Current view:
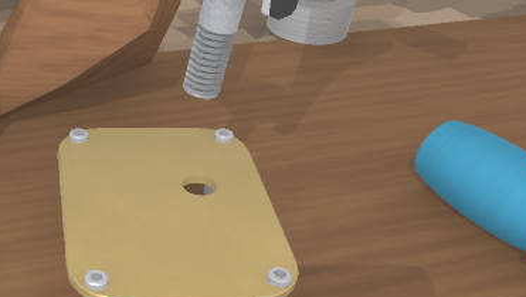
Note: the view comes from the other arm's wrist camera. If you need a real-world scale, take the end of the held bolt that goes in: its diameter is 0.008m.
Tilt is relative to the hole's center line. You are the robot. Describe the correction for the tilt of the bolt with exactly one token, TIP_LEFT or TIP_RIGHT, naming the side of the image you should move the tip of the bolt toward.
TIP_RIGHT
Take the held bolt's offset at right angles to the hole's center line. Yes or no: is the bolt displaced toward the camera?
Yes
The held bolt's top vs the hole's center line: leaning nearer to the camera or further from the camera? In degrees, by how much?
1° nearer
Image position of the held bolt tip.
x=200, y=89
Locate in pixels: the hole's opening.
x=199, y=185
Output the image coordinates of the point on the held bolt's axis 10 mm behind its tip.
x=213, y=42
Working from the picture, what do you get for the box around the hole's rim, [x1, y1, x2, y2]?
[181, 175, 217, 195]
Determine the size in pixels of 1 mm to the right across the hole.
4.3
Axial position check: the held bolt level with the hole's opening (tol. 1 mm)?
No
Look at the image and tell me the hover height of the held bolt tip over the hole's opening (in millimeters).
23.7
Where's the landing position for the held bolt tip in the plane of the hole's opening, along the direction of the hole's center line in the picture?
x=185, y=188
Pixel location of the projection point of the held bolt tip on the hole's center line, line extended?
x=216, y=87
